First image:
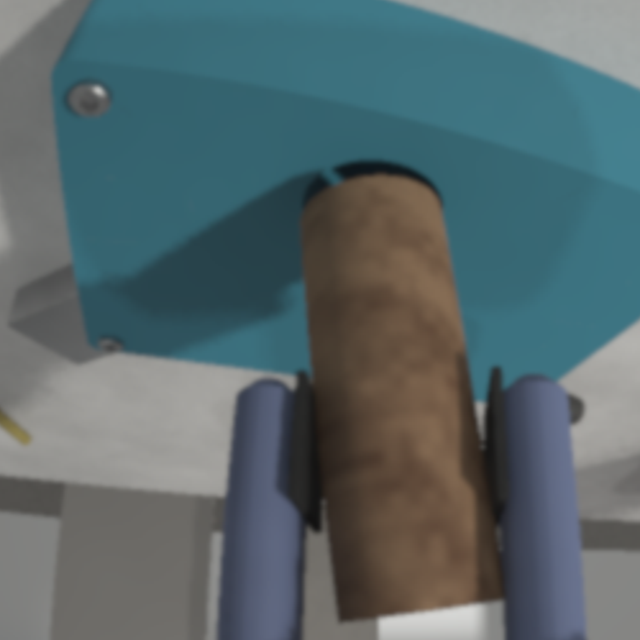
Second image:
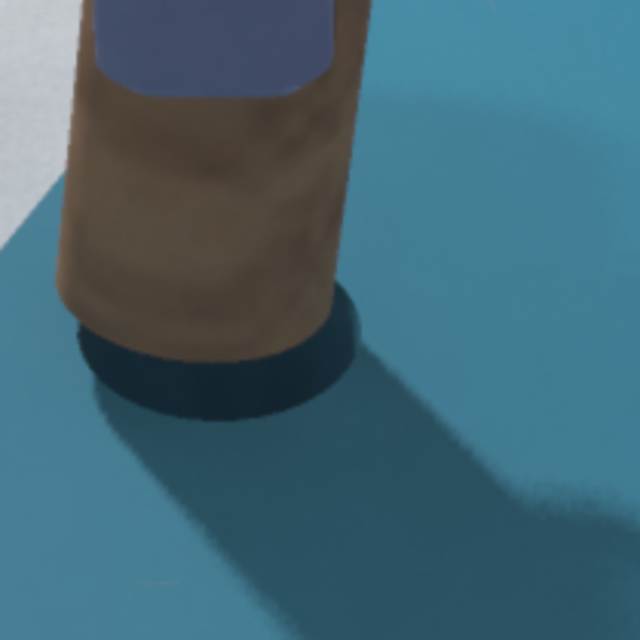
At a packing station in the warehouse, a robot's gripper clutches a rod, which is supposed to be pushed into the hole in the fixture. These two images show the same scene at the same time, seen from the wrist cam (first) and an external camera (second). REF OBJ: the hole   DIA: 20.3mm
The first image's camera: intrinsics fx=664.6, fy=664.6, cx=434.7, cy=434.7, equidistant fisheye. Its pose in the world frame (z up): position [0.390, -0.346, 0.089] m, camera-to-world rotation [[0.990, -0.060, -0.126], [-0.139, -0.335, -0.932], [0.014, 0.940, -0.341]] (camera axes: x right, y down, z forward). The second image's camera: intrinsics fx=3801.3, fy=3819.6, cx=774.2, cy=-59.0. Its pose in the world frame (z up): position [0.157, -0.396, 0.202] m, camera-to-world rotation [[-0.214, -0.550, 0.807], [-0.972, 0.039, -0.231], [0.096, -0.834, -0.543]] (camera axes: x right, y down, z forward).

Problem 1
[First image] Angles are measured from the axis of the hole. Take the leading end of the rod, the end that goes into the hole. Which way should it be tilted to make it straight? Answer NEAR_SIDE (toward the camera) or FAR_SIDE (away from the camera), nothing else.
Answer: FAR_SIDE

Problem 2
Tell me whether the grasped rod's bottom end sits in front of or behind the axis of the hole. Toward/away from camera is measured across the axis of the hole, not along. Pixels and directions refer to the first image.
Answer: in front

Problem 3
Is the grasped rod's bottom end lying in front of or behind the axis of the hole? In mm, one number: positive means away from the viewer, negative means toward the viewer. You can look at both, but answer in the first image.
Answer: -2

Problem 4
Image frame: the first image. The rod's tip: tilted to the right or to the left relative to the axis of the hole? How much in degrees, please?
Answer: 8° left

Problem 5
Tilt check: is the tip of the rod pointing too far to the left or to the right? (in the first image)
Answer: left
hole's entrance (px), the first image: x=372, y=207
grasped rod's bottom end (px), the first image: x=370, y=219
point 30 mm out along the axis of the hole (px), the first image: x=365, y=398
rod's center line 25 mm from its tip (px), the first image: x=392, y=386
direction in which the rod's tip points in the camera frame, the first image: [-0.14, -0.95, 0.26]
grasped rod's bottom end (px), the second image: x=194, y=287
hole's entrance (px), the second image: x=219, y=328
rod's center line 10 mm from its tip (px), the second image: x=208, y=164
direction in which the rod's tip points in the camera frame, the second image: [-0.16, 0.89, 0.42]
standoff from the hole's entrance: 4 mm
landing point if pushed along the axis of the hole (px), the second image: x=194, y=327
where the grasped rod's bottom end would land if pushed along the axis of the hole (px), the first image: x=371, y=199

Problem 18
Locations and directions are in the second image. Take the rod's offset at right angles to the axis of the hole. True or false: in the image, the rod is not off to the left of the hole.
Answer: False

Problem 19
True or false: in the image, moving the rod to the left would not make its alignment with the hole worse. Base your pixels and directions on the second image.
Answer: False
